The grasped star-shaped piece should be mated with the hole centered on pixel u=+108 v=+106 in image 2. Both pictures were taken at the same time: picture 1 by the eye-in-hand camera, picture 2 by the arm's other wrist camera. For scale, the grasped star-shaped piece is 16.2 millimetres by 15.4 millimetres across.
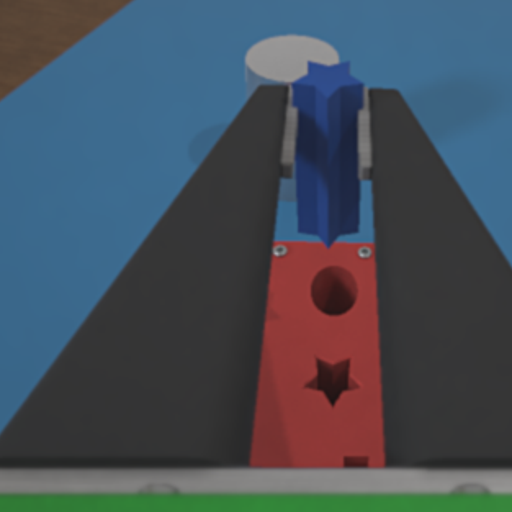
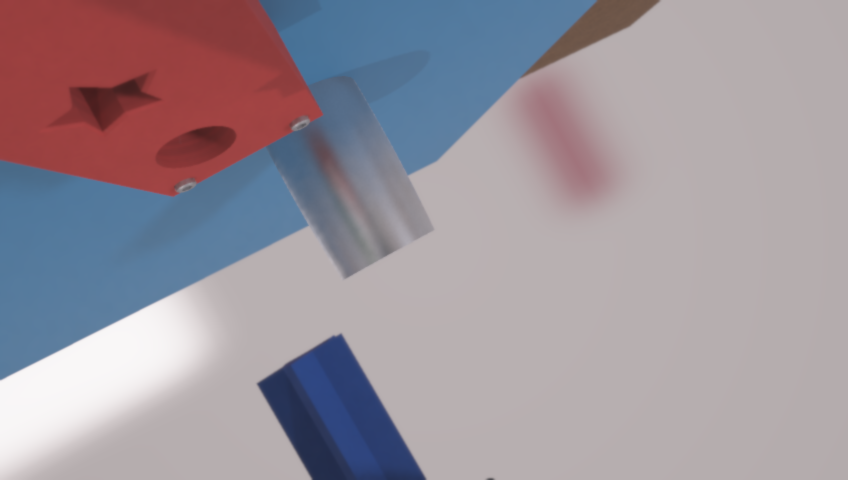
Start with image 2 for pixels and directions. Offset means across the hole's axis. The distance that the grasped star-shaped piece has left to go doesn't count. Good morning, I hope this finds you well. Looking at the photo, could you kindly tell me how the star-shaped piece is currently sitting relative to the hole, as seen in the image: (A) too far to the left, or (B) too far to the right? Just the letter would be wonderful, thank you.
B
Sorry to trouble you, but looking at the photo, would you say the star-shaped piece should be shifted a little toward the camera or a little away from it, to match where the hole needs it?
toward
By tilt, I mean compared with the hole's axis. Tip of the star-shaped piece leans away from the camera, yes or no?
Yes
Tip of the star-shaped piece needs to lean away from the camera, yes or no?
No
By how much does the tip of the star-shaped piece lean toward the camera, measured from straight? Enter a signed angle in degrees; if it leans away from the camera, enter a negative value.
-2°
